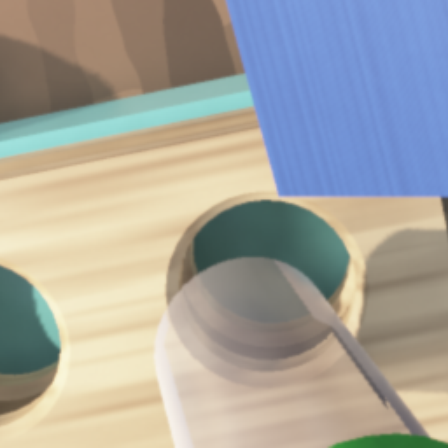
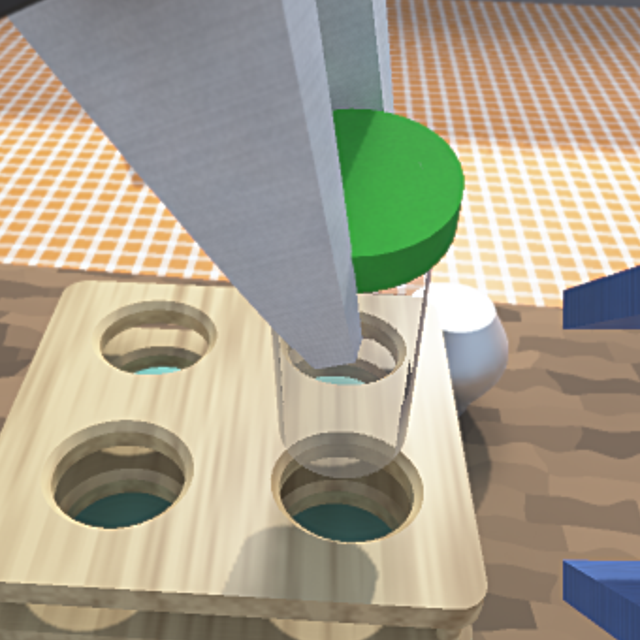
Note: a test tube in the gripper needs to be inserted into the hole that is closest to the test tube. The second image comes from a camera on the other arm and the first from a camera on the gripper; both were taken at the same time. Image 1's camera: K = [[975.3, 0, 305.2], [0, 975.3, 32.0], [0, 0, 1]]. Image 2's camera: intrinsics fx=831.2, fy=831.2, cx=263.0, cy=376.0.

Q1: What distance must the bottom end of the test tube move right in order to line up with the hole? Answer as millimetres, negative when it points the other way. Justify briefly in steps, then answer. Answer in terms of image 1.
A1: Tip at (244, 342), hole at (266, 290)
Gap along the axis ≈ 15.1 mm
Pushed straight in, it lands at (249, 306)
Its miss has a component of 15.0 px left
Scale that way ≈ 5.81 px/mm
Offset = 15.0 / 5.81 = 2.6 mm
So: 2.6

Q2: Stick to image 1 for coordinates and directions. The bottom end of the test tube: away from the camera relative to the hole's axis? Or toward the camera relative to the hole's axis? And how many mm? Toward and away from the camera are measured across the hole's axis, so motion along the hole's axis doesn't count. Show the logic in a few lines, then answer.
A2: Image 1: tip at (244, 342), hole at (266, 290)
Image 2: tip at (342, 424), hole at (346, 483)
Let g be the gap along the axis, d the offset away from image 1's camera, and s the offset to the right in image 1
s ≈ -2.6 mm
In image 1 it looks 8.2 mm out along the axis: 0.35 g + 0.94 d + 0.02 s = 8.2
In image 2 it looks 12.8 mm out along the axis: 0.69 g + 0.17 d - 0.7 s = 12.8
Solving: g = 15.1 mm, d = 3.1 mm
So: 3.1 mm away

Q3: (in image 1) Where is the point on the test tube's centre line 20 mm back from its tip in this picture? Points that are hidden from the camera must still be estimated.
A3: (272, 401)

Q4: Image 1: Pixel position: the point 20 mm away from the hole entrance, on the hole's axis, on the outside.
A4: (261, 338)

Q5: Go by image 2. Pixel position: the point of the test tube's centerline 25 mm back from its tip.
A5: (345, 354)

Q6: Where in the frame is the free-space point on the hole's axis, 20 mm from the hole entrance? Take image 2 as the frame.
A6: (354, 418)

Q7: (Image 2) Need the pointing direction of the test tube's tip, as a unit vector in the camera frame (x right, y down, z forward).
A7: [0.06, 0.59, 0.80]

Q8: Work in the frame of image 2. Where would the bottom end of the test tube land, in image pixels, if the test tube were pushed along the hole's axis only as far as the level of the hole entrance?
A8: (337, 472)

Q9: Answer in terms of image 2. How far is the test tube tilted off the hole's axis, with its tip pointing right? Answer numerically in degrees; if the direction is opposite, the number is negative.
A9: 2
